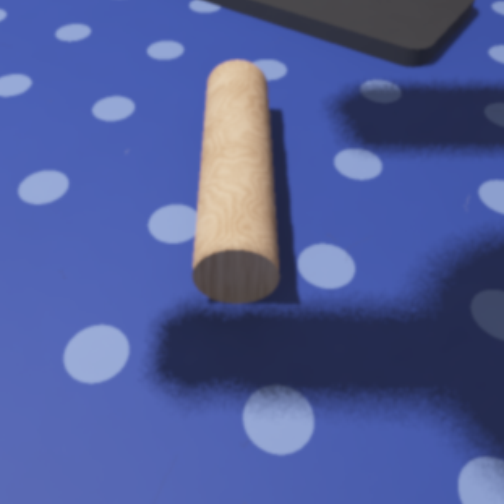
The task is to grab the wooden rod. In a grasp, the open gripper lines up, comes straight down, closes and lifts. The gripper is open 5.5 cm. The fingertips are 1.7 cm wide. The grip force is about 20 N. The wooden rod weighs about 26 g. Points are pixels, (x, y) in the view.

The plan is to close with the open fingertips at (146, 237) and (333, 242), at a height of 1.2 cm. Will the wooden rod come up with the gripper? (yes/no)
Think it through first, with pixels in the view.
Way in: clear.
The fingers overlap it by 1.2 cm from their tips.
Width at the pads: 2.3 cm
Once gripped, the pads press on it about 5° from head-on.
Weight: about 26 g
Center of mass: (236, 164), 3.4 cm horizontally from the middle of where it's gripped
The pads can hold that.
Answer: yes
